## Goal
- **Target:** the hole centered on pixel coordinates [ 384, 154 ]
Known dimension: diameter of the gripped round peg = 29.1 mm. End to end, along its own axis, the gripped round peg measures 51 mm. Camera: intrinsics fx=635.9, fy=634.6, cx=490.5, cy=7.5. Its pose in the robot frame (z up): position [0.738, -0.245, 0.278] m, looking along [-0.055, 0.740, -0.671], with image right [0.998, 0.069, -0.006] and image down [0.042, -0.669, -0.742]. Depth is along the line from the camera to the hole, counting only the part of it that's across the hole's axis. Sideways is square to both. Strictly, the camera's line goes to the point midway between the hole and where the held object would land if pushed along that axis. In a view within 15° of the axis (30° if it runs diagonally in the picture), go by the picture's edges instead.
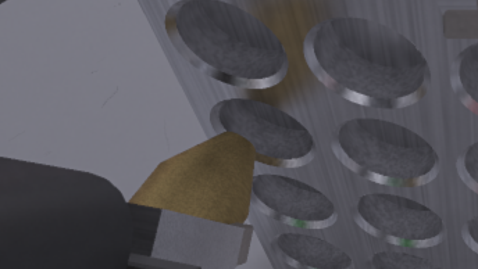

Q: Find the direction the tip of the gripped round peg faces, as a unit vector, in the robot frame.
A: [0.24, 0.97, 0.01]
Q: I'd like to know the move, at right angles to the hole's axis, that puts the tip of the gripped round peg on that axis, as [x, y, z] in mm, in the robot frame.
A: [43.4, -5.3, -5.3]
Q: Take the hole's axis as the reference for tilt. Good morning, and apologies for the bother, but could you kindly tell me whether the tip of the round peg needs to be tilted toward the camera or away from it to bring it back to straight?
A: Away
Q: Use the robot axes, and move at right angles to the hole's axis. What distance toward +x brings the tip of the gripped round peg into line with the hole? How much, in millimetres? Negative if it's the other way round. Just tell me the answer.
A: 43
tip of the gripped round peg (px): (238, 143)
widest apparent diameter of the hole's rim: 101 px
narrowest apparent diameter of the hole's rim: 54 px
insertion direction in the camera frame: [0.19, -0.66, 0.73]
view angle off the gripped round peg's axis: 67°
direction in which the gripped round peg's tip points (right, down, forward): [0.31, -0.65, 0.70]
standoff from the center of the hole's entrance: 8 mm
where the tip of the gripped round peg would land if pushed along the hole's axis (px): (250, 123)
